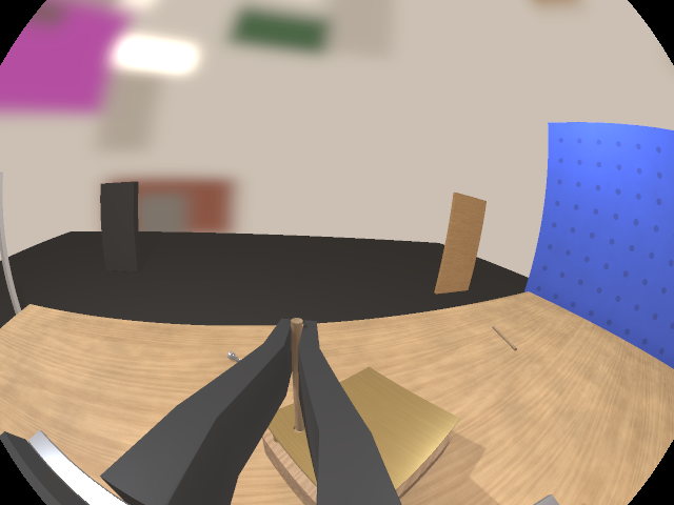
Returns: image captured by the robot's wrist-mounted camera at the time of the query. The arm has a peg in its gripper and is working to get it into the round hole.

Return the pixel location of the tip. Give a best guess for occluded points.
x=299, y=428
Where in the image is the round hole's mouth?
x=298, y=428
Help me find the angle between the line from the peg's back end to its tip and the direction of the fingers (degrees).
87°
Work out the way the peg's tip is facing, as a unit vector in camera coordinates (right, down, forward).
[-0.06, 0.98, 0.18]
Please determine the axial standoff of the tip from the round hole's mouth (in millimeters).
0.1 mm
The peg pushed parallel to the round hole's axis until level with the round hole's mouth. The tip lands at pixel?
x=299, y=428
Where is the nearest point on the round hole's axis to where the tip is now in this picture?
x=298, y=428
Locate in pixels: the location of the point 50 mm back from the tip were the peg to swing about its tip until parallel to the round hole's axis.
x=297, y=351
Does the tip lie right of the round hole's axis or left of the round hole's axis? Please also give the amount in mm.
right, 0.7 mm
